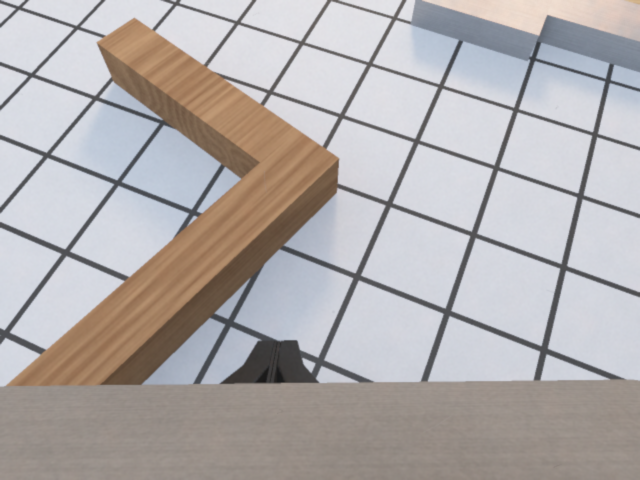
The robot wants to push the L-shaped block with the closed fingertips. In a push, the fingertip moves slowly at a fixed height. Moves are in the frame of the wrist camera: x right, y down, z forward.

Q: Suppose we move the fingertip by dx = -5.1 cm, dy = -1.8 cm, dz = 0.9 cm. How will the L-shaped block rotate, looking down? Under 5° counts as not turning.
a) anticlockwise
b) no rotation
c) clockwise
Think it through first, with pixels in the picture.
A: The push goes from [278, 365] to [113, 299].
In the picture, it goes mostly left.
The center of mass is at [195, 196]. Projected to the push's height, it's at [194, 191].
The push's line passes below the center of mass.
Pushing left, below the center of mass, turns it clockwise.
Answer: c

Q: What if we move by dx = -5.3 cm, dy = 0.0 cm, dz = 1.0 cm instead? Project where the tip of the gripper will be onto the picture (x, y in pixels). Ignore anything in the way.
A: [106, 357]
